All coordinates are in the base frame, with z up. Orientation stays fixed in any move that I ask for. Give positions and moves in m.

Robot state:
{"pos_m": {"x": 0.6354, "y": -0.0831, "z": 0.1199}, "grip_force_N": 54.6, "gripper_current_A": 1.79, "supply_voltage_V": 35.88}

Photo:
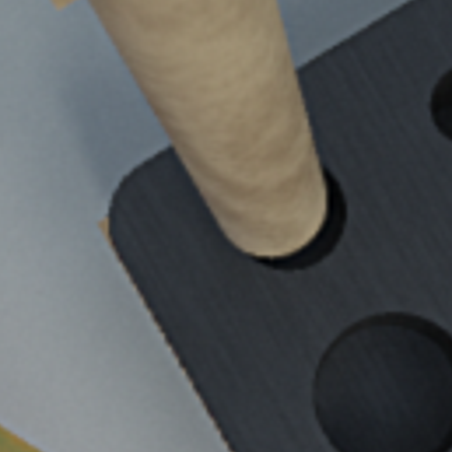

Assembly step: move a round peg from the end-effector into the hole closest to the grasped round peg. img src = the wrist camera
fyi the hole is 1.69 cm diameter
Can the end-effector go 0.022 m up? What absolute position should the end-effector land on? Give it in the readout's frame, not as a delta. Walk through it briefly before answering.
Now at {"x": 0.6354, "y": -0.0831, "z": 0.1199}
Move by {"x": 0.0000, "y": 0.0000, "z": 0.0220}
x: 0.6354 + 0.0000 = 0.6354
y: -0.0831 + 0.0000 = -0.0831
z: 0.1199 + 0.0220 = 0.1419
So: {"x": 0.6354, "y": -0.0831, "z": 0.1419}
